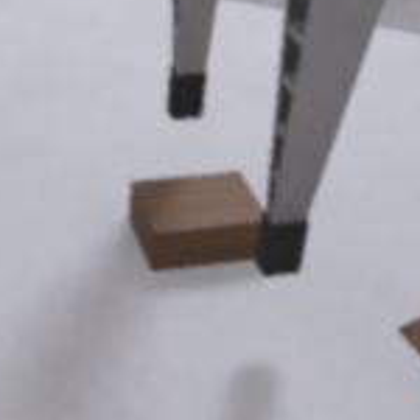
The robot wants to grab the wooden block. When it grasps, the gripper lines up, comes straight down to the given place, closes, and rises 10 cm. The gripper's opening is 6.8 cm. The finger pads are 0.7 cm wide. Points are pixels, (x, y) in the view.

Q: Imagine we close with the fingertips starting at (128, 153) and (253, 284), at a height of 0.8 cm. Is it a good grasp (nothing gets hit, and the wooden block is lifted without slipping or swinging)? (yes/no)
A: yes
